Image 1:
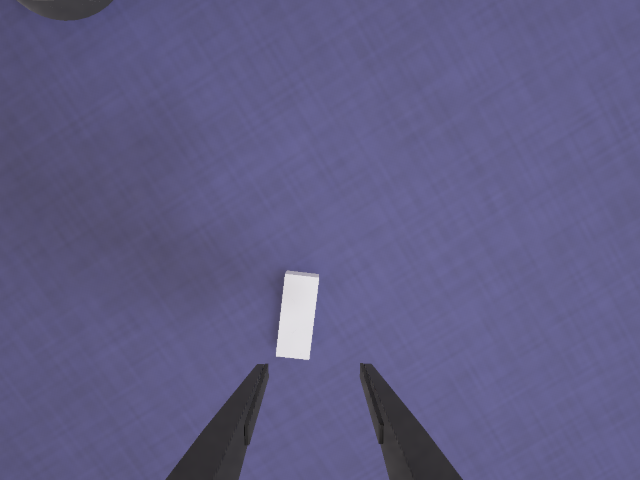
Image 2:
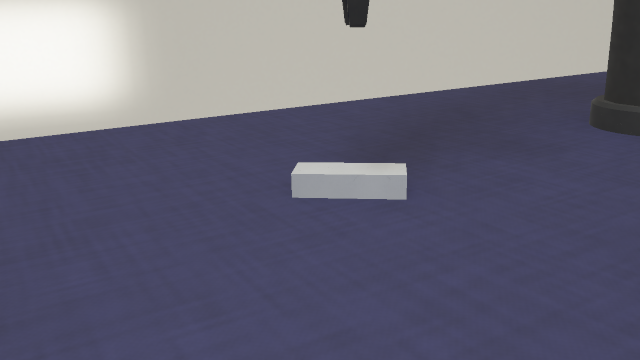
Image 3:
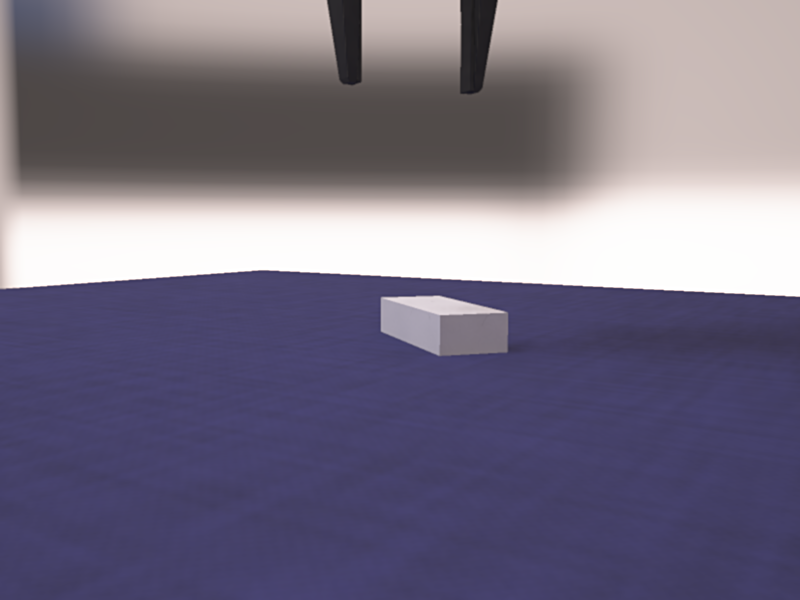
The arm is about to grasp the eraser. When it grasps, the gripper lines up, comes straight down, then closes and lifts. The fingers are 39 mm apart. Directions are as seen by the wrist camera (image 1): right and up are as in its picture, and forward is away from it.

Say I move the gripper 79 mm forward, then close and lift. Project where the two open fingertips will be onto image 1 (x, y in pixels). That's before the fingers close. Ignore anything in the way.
(289, 318) and (344, 318)

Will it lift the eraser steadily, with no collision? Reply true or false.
false

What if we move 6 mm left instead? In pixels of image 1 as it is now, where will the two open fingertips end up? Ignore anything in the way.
(255, 370) and (346, 370)

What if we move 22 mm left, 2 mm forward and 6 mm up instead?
(218, 355) and (308, 355)

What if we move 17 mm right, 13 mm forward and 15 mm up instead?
(309, 325) and (391, 325)

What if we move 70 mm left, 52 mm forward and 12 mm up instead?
(169, 312) and (234, 312)

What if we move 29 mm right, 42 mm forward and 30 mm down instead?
(332, 390) and (399, 389)

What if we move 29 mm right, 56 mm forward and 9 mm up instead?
(331, 314) and (393, 314)

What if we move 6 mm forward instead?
(271, 364) and (357, 364)

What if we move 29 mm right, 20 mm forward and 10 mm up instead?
(333, 332) and (411, 332)
